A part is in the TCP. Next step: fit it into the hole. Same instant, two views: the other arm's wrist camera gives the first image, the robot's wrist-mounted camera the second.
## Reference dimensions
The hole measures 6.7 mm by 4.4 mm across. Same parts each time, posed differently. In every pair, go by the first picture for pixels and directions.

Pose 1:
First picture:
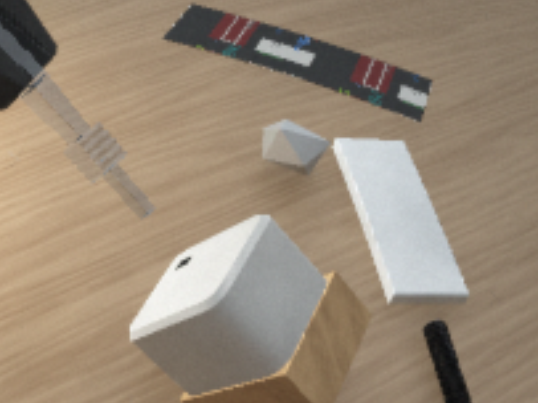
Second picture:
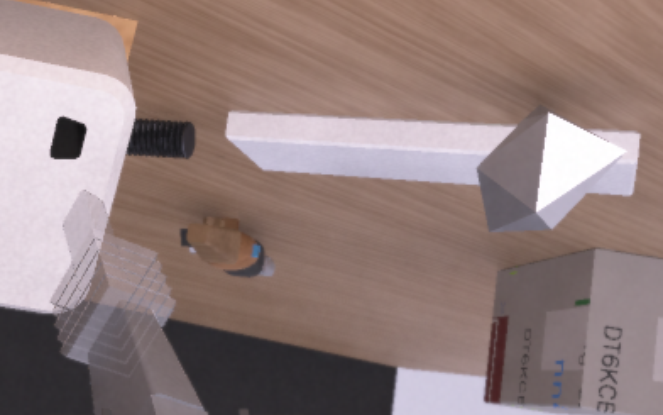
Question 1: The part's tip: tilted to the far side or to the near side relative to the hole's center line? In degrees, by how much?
4 degrees to the near side

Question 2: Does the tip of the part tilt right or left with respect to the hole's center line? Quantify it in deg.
5 degrees left

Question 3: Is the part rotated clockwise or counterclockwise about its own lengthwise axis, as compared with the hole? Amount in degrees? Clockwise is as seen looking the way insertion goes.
15 degrees clockwise

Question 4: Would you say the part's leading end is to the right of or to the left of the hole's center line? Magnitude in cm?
0.27 cm right
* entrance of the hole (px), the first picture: (183, 262)
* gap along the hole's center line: 1.66 cm

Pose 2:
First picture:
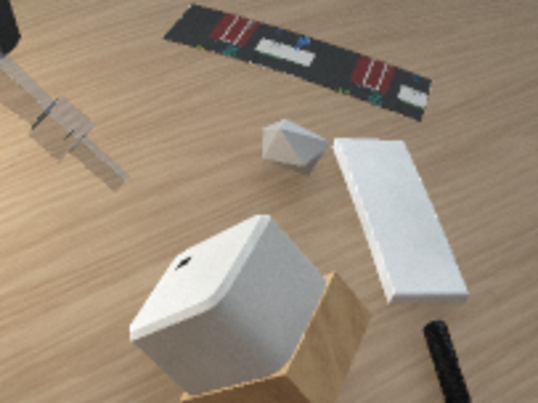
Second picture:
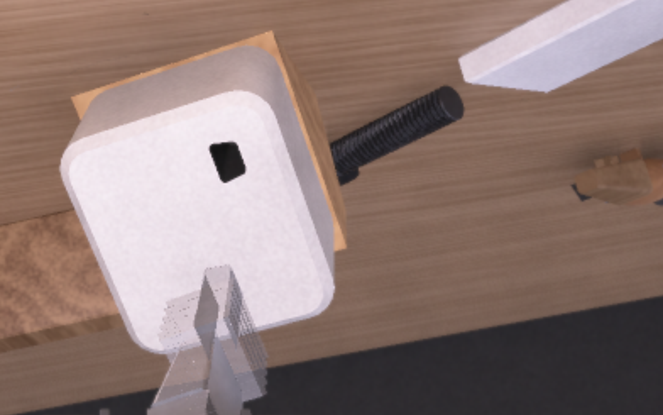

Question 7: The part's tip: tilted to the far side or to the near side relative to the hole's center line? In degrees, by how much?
8 degrees to the near side

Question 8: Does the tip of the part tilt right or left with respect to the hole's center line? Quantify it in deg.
2 degrees right

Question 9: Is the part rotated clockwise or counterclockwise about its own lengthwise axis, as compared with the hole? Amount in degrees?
3 degrees counterclockwise

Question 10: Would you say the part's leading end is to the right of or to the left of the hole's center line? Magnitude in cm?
0.37 cm right
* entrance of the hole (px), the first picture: (183, 262)
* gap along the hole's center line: 2.77 cm

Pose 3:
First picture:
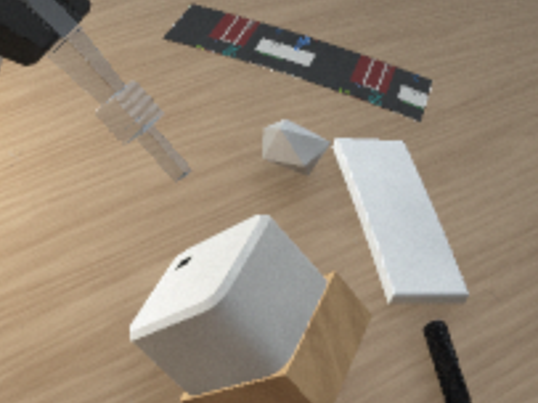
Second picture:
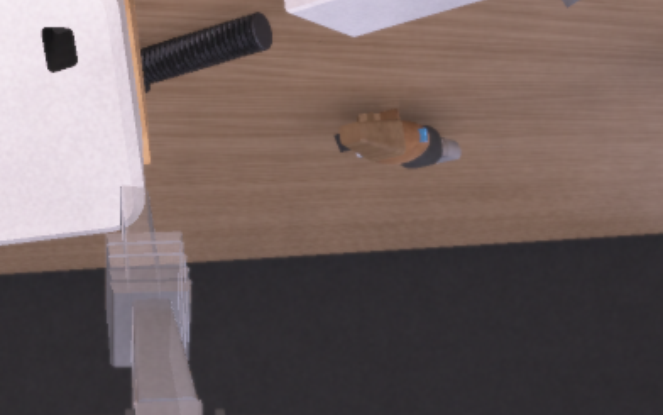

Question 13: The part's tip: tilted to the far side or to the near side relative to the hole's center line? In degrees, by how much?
1 degree to the far side

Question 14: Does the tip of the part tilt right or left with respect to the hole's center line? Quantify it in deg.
4 degrees left

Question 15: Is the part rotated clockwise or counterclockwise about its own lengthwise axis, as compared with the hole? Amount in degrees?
8 degrees clockwise

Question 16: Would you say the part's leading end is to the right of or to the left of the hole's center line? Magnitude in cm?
1.63 cm right
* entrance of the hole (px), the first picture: (183, 262)
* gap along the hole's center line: 1.84 cm

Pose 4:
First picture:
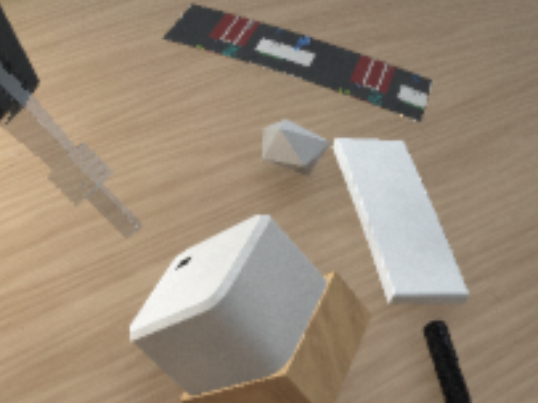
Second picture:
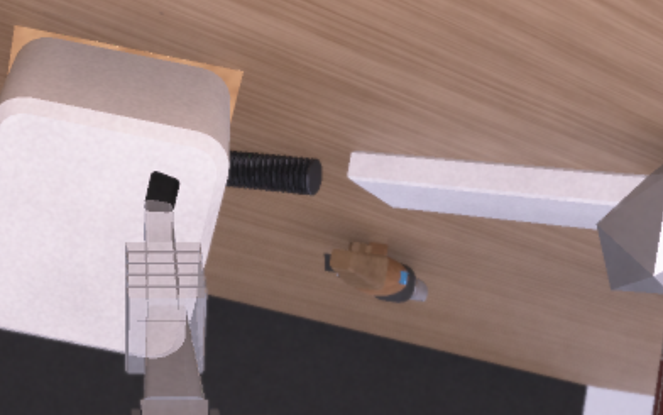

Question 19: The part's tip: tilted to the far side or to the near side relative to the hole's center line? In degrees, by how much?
5 degrees to the near side

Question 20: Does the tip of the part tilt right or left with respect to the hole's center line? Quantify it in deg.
3 degrees left

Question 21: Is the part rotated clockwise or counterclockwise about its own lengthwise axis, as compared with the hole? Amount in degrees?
10 degrees counterclockwise

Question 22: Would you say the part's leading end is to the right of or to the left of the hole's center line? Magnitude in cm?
0.32 cm left
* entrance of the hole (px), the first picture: (183, 262)
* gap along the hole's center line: 1.51 cm

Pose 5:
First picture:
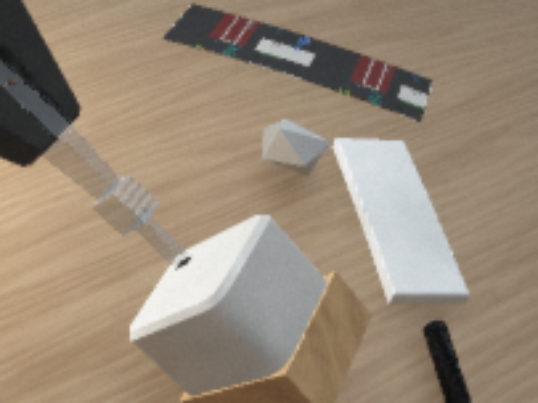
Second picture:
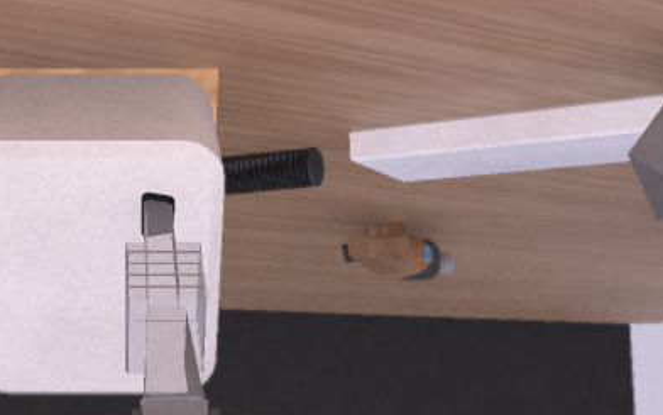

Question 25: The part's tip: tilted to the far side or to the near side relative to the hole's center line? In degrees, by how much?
0 degrees

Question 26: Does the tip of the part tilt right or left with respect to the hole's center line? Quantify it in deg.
0 degrees

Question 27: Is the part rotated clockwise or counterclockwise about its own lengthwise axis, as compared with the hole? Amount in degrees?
0 degrees

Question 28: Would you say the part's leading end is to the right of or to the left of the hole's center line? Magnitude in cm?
0.00 cm
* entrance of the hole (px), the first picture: (183, 262)
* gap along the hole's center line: 0.11 cm

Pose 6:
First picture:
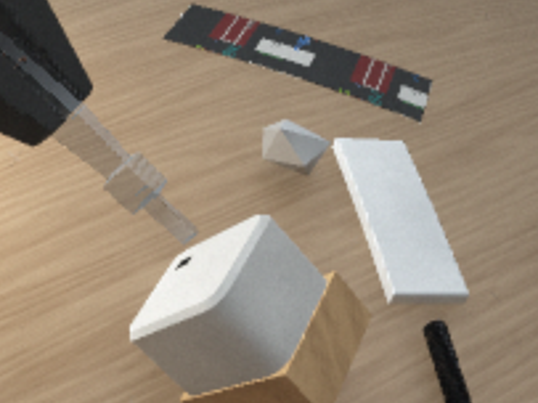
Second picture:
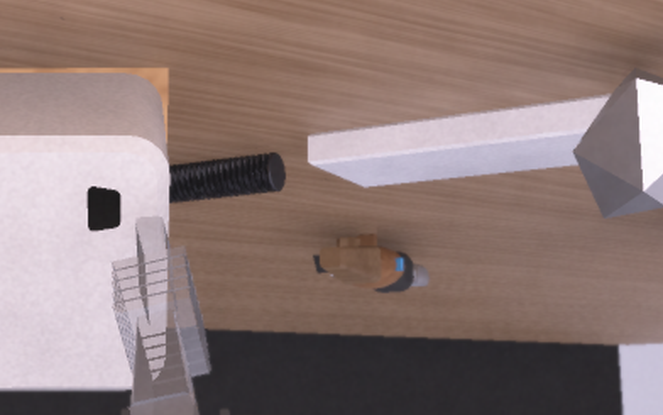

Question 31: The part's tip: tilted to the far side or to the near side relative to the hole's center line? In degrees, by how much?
1 degree to the near side

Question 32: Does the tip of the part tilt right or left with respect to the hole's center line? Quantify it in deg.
0 degrees

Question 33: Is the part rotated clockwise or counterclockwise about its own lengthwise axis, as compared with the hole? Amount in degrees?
14 degrees counterclockwise

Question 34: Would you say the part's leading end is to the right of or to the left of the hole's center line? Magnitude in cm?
0.63 cm right
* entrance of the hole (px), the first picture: (183, 262)
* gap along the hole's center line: 0.30 cm
